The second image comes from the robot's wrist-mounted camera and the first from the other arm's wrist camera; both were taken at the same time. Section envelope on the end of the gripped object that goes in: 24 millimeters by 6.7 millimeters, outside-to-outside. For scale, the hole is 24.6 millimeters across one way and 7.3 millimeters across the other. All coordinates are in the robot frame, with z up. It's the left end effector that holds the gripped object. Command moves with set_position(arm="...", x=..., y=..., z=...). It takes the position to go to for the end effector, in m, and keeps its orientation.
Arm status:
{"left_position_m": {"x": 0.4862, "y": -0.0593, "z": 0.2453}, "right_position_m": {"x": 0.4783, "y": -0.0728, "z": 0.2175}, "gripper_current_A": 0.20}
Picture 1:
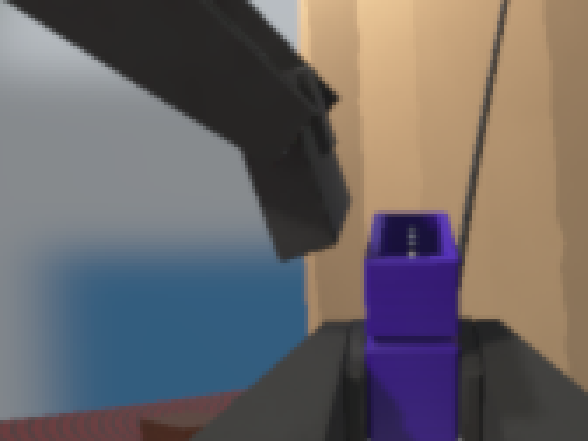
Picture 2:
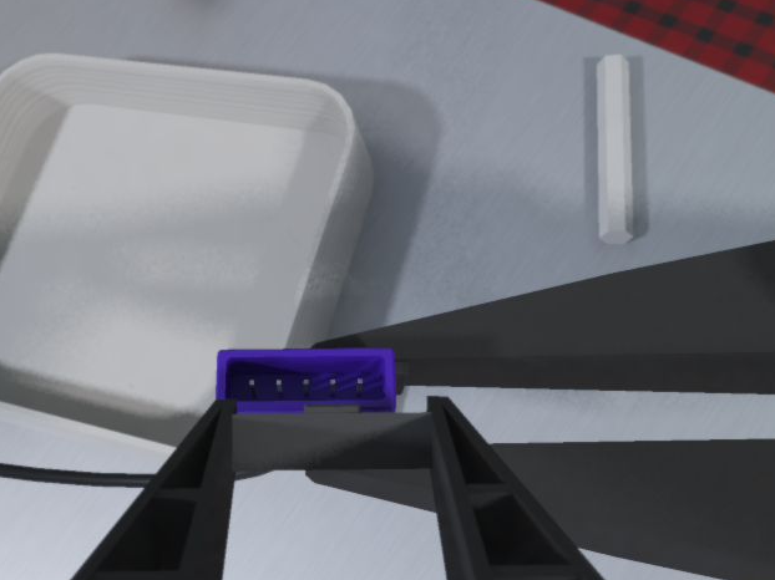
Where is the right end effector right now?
{"x": 0.4783, "y": -0.0728, "z": 0.2175}
